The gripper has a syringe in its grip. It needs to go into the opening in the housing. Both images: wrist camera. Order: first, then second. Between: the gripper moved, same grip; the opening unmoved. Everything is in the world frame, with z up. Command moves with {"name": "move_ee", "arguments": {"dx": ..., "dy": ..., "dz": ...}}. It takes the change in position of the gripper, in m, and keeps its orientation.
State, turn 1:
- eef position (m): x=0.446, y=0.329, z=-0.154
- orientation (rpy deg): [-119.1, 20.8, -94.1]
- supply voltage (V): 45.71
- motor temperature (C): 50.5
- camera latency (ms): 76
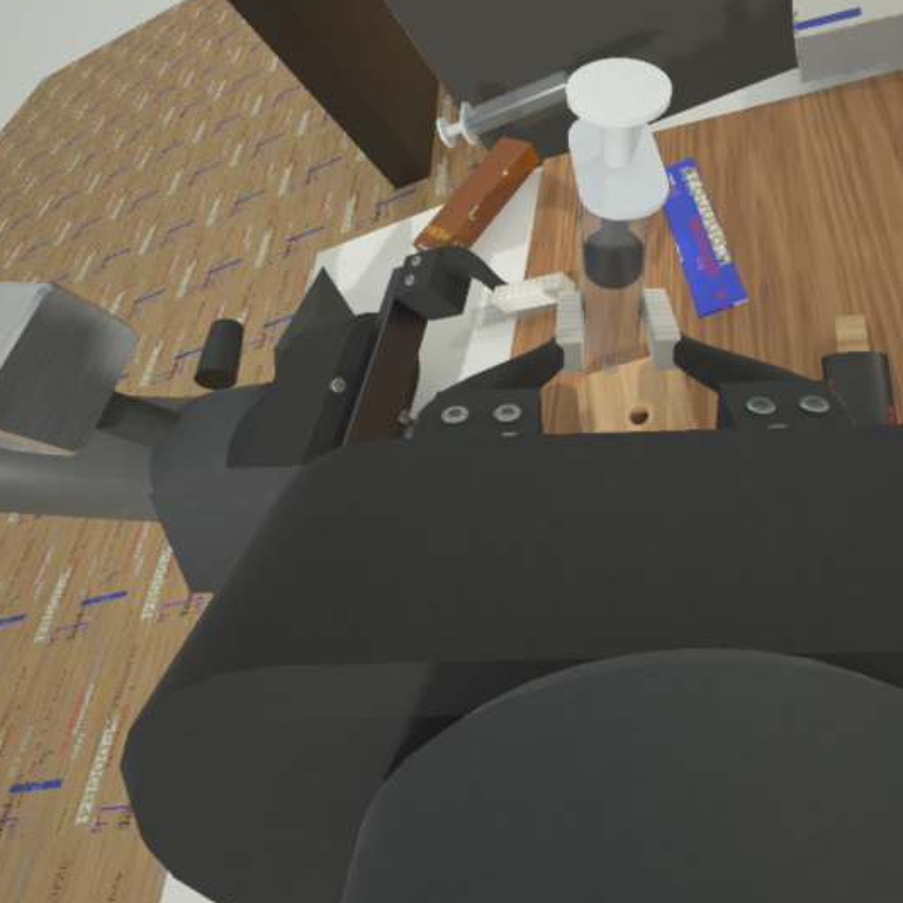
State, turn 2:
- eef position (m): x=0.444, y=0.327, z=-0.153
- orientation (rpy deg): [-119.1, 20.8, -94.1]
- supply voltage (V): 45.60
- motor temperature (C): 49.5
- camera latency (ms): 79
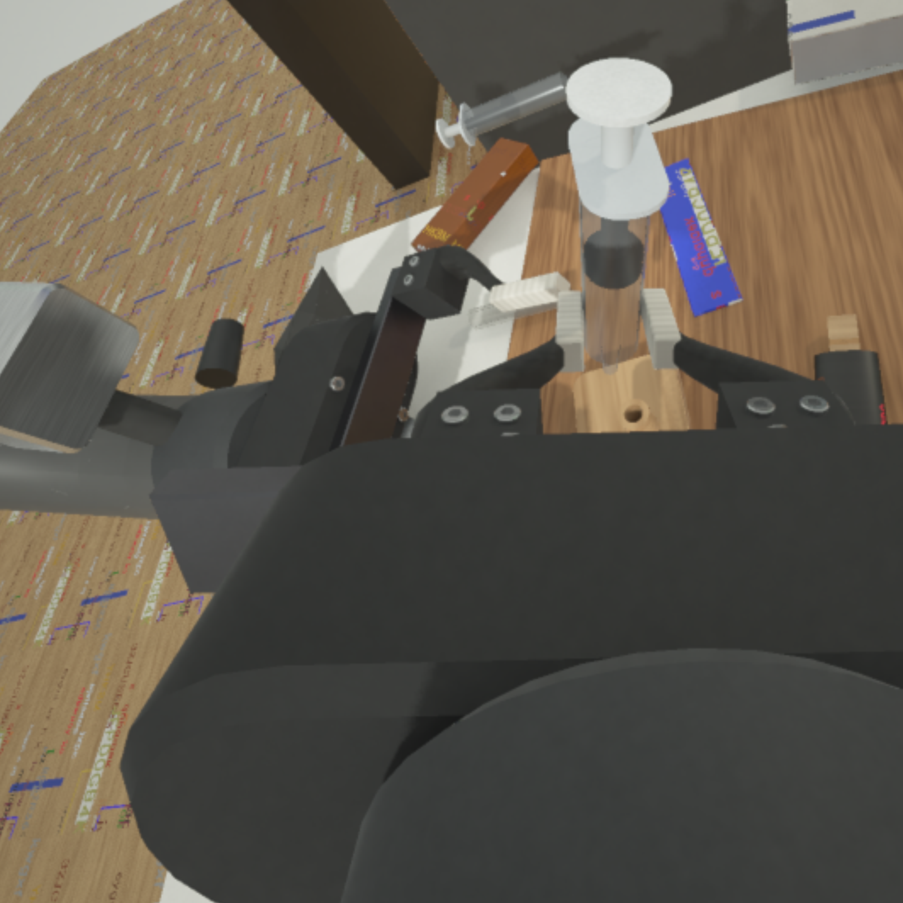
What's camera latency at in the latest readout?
79 ms
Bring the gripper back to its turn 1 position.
{"name": "move_ee", "arguments": {"dx": 0.002, "dy": 0.002, "dz": -0.001}}
